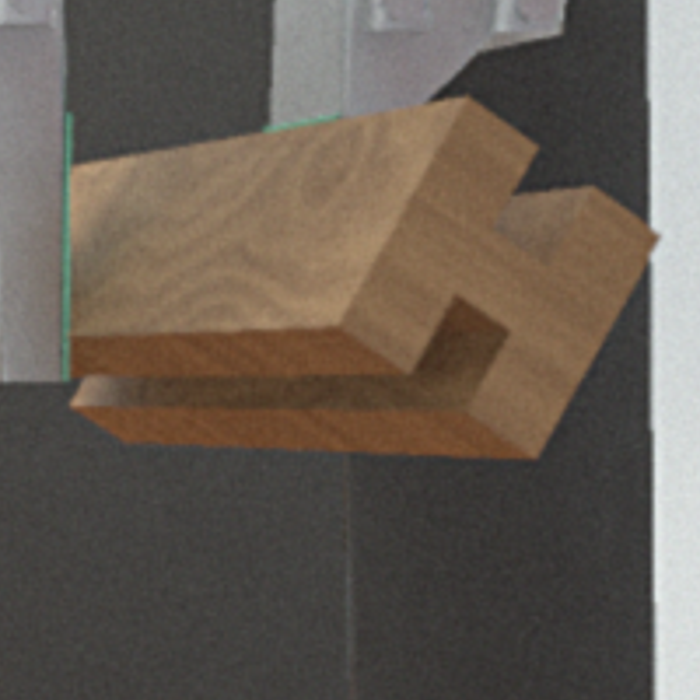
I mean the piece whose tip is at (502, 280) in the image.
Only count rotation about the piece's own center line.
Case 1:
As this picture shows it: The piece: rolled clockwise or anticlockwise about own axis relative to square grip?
Clockwise
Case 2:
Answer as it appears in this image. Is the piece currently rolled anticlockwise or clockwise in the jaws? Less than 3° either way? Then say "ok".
Clockwise
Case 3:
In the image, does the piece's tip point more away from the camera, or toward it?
Toward
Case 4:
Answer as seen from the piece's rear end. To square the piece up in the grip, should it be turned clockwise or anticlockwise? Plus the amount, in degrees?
Clockwise, 31°
